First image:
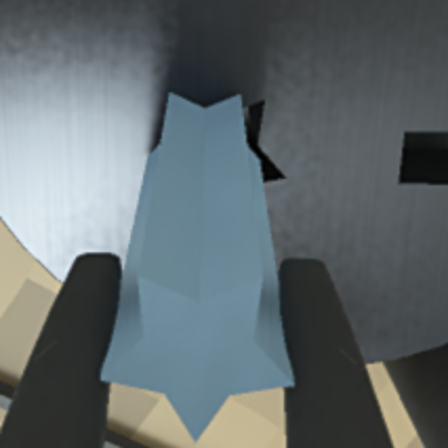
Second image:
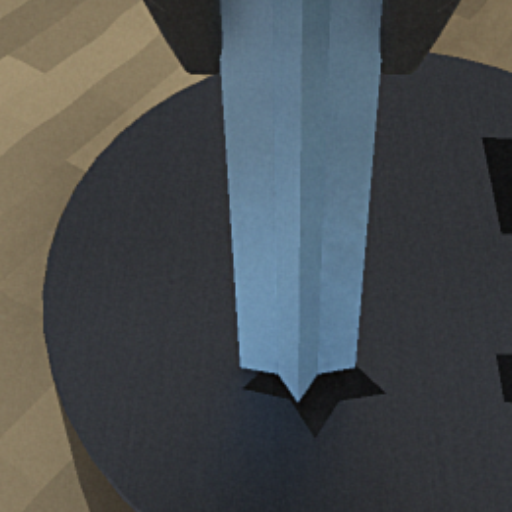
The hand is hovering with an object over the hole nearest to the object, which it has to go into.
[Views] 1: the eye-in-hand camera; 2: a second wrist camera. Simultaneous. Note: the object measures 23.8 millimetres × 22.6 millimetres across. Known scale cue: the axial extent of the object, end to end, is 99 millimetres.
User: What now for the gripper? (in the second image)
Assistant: Tilt the object's back end 3.8° right and 2.7° towards the camera, pivoting on its leading end. Move the object 3.9 mm right and 3.4 mm towards the camera. Then slide it straight in.
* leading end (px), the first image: (203, 140)
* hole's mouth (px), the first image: (219, 156)
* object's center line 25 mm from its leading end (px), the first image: (202, 175)
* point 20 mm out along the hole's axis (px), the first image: (225, 190)
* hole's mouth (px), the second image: (313, 371)
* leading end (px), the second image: (297, 352)
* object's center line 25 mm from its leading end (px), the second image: (298, 272)
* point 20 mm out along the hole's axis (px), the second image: (322, 314)
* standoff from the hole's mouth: 1.1 mm
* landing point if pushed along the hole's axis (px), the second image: (297, 355)
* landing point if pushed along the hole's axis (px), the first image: (203, 139)
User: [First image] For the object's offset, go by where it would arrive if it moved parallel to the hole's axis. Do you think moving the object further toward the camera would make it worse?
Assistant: Yes
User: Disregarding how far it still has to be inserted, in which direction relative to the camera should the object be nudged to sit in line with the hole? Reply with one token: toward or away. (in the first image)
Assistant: away
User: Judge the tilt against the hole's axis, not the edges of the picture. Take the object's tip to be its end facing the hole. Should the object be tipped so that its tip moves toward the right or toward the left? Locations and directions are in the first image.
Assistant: Its tip should move toward the left.
